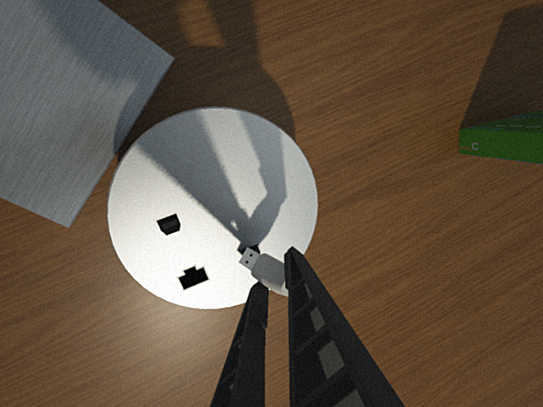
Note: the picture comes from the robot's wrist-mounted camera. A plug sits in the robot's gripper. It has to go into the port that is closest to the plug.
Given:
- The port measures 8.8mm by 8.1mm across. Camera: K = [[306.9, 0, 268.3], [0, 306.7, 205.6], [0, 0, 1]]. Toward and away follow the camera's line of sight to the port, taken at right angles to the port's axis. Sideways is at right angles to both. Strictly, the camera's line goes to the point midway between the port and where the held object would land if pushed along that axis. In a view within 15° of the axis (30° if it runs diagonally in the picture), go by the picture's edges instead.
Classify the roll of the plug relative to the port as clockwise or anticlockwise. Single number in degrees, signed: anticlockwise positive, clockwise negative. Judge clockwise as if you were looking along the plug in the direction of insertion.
33
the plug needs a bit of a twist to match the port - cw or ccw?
cw
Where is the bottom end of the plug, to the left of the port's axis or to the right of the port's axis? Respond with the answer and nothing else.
Left
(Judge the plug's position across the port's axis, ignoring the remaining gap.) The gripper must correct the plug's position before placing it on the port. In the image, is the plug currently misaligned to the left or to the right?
To the left
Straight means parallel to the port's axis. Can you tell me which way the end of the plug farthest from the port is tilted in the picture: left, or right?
Right
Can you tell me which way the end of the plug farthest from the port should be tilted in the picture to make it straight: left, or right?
Left
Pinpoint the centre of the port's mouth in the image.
(251, 254)
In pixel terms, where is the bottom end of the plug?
(247, 257)
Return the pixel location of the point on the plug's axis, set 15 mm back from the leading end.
(266, 269)
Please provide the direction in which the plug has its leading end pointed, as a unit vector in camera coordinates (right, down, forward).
[-0.58, -0.19, 0.80]
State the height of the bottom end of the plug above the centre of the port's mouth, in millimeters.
3.4
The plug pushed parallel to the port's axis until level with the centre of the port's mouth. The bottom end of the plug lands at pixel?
(246, 254)
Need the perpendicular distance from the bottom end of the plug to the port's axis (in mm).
2.6
